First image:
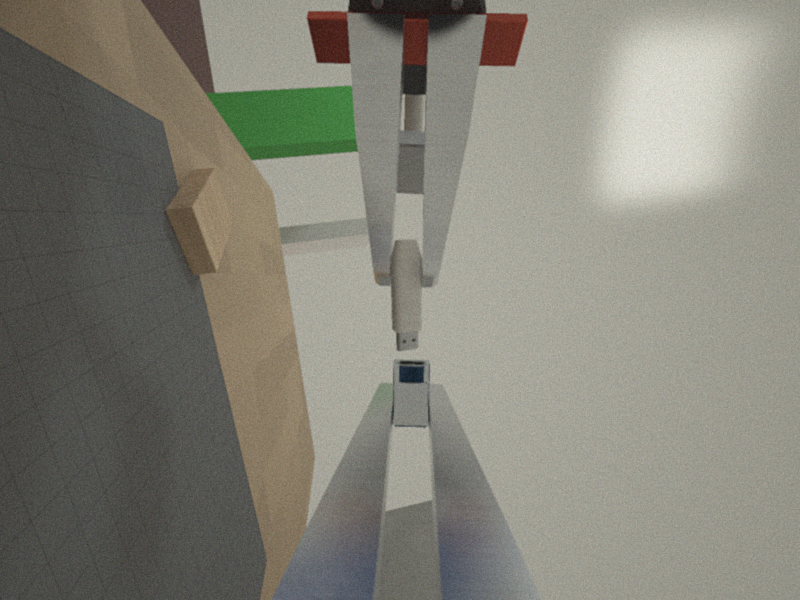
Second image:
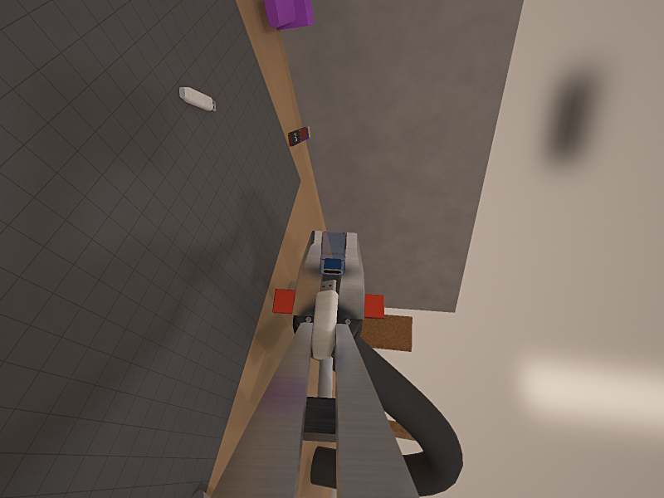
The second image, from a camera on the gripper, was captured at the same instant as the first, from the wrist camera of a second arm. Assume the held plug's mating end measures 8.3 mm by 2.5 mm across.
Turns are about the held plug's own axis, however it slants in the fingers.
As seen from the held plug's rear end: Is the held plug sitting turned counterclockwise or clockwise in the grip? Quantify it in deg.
27° counterclockwise

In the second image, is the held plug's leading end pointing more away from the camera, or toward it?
Away

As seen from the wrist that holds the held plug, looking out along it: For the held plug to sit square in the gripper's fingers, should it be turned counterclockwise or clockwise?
Clockwise

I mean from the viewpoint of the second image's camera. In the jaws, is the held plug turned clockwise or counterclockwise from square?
Counterclockwise
